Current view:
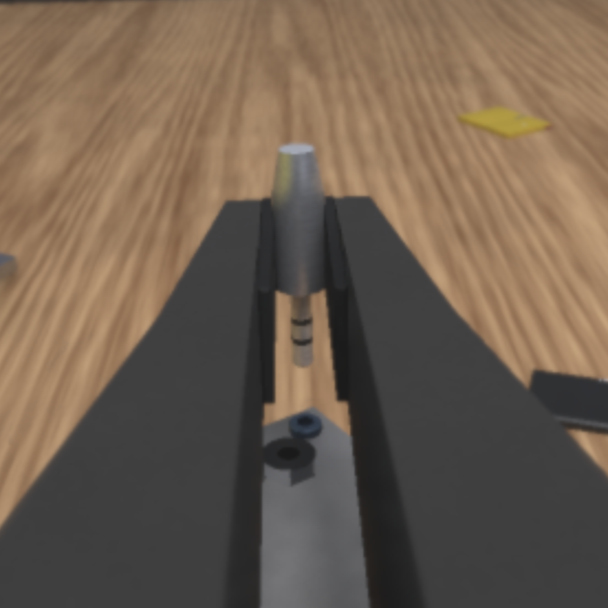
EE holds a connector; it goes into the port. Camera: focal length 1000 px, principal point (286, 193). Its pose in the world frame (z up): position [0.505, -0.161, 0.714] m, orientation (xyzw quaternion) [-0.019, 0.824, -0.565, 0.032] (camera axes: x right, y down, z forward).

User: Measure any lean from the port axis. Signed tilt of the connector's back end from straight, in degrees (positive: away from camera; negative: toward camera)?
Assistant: +3°
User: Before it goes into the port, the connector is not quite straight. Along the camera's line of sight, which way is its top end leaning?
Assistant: Away from the camera
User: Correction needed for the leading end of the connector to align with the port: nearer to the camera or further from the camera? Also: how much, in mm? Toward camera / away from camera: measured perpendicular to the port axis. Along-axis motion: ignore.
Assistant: 0 mm
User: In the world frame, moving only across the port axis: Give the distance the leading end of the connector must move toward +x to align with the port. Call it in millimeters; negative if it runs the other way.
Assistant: 3
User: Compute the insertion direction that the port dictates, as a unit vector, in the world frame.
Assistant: [0.00, 0.00, -1.00]
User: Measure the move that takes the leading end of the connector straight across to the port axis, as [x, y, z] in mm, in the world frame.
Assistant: [2.8, 0.5, 0.0]
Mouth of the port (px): (288, 453)
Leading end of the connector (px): (302, 363)
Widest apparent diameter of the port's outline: 22 px
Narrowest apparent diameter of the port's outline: 13 px
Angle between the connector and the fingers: 90°
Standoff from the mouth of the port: 17 mm
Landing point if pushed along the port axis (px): (305, 451)
